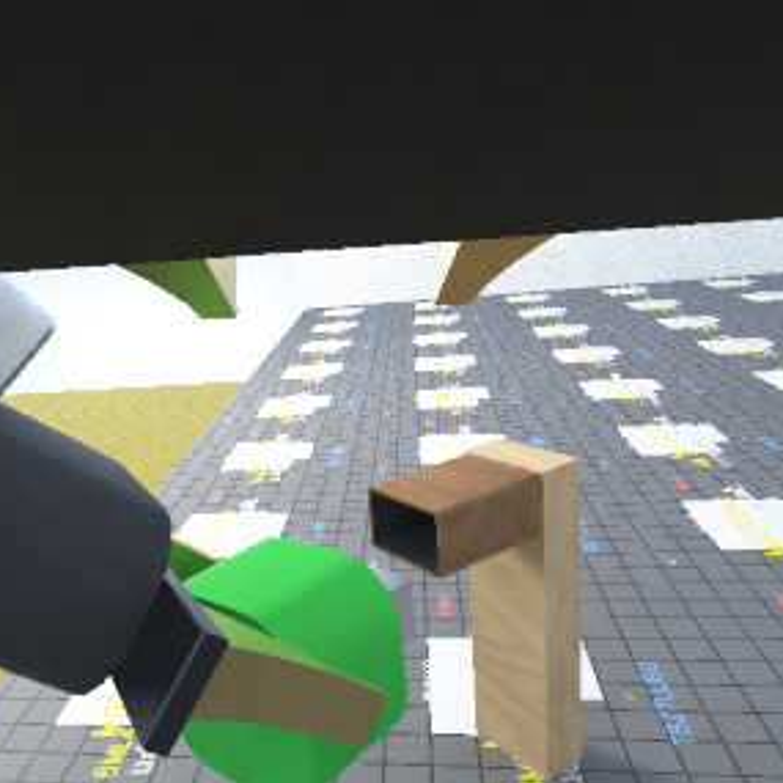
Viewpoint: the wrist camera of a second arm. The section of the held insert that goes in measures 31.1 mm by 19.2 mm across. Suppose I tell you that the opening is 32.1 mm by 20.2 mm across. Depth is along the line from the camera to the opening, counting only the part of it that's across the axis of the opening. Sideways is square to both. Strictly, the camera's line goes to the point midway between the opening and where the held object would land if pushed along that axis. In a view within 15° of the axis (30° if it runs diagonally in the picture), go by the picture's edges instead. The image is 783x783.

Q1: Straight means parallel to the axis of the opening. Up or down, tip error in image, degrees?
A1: Up 8°

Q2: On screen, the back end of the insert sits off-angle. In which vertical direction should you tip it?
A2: Up

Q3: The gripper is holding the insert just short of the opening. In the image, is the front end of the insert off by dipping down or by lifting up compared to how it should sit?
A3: up

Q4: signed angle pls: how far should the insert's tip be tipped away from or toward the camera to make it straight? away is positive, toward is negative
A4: -11°

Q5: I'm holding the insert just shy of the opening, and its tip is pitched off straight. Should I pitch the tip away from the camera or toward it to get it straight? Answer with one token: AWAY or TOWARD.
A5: TOWARD

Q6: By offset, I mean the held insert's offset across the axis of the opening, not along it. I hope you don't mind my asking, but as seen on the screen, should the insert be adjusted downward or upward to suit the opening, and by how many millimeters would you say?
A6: Upward, 14.7 mm
